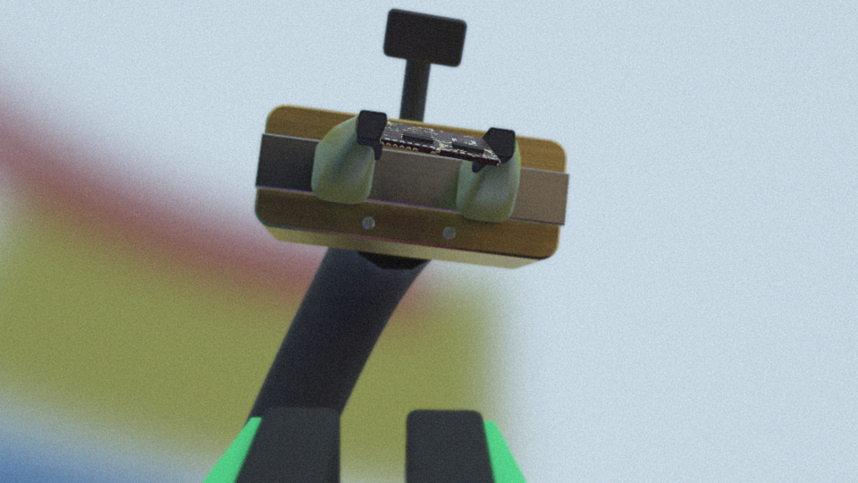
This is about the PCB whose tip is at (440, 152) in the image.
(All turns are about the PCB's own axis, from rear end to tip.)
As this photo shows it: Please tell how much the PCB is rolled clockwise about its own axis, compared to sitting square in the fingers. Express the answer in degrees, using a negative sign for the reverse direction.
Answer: 3
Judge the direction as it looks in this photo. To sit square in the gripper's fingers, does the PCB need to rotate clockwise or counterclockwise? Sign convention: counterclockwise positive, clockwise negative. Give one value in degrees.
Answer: 3
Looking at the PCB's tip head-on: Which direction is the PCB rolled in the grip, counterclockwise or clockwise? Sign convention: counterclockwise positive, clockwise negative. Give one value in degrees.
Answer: -3
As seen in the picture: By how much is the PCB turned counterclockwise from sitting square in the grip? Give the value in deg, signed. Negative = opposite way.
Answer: -3
